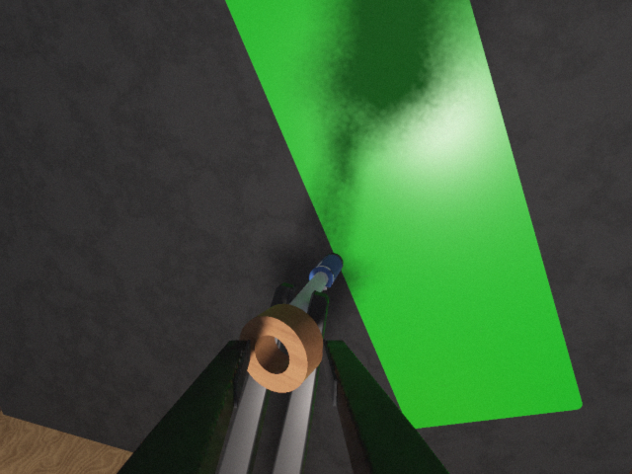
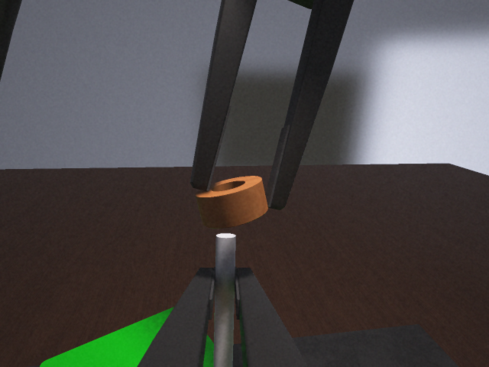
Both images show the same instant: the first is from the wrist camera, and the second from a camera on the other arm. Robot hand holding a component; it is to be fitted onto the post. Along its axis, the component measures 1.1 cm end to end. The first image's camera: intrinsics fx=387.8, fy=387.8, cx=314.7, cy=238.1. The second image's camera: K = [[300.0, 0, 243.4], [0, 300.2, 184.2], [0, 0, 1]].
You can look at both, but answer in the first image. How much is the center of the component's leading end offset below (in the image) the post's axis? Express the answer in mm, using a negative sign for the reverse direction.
3.2
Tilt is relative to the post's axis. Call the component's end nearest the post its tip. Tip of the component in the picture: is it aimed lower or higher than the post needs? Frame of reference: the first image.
higher
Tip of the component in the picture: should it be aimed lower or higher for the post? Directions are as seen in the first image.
lower
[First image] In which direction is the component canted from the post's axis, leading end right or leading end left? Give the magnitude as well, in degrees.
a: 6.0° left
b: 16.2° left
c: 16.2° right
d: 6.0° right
c
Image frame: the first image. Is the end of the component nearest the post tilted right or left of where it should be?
right
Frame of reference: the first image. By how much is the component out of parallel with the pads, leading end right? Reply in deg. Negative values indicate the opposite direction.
30.4
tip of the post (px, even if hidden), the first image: x=288, y=320
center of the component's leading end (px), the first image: x=290, y=339
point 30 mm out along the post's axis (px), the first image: x=260, y=357
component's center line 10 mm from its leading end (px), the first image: x=273, y=353
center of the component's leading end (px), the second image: x=235, y=214
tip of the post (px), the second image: x=226, y=235
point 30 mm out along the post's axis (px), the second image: x=227, y=154
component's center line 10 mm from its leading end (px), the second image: x=229, y=188
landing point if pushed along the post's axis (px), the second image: x=234, y=237
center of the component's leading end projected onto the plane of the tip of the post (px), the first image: x=296, y=330
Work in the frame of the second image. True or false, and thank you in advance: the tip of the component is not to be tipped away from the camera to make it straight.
True
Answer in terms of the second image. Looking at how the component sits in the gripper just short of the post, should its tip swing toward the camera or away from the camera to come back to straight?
Its tip should swing 8.8° toward the camera.
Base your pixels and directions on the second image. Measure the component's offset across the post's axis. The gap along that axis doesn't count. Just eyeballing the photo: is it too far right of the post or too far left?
It's too far right.
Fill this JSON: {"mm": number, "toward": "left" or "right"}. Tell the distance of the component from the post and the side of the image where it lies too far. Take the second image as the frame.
{"mm": 3.3, "toward": "right"}
